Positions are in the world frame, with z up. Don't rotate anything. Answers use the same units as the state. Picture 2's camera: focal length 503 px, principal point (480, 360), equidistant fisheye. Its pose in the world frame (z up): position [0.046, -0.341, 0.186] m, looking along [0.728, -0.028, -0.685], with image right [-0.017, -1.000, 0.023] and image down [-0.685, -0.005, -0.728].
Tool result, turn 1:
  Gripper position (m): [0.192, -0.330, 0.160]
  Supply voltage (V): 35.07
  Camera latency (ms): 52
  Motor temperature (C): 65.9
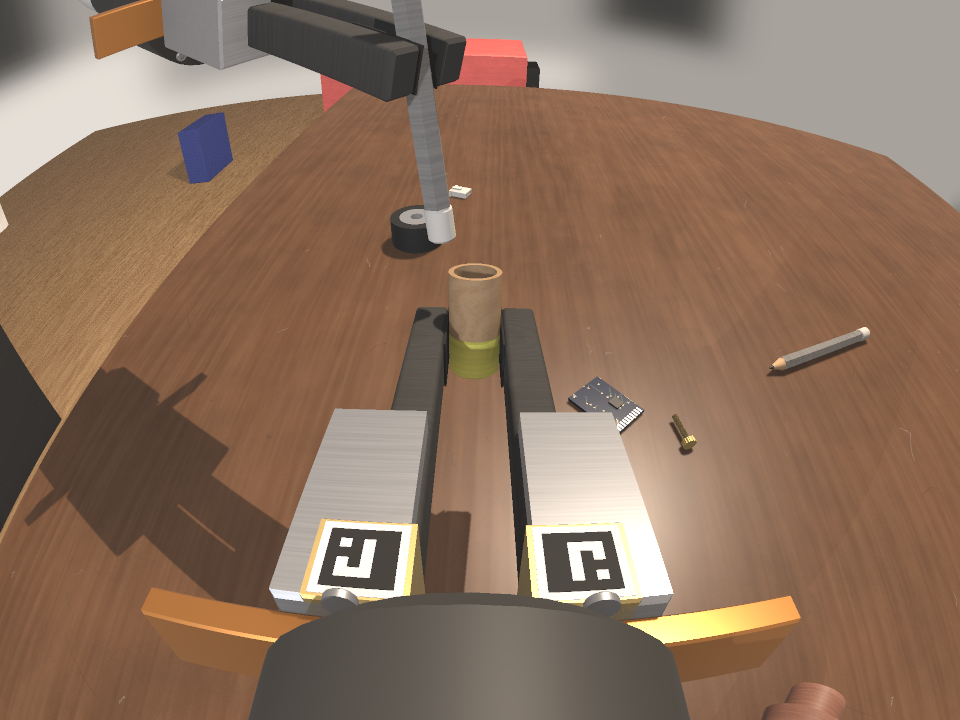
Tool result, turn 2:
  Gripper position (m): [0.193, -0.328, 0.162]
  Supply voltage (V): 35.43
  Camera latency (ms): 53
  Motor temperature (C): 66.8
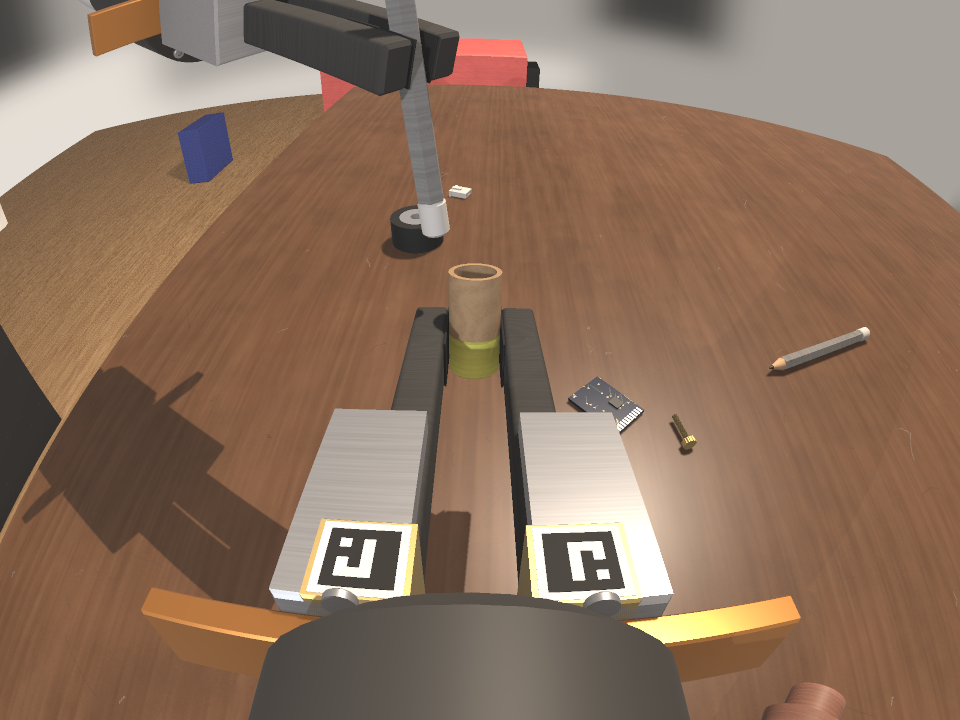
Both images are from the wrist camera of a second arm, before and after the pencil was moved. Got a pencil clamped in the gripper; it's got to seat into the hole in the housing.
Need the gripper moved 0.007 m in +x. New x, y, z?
[0.200, -0.328, 0.162]

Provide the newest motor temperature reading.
66.8 C

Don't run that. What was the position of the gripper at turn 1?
[0.192, -0.330, 0.160]
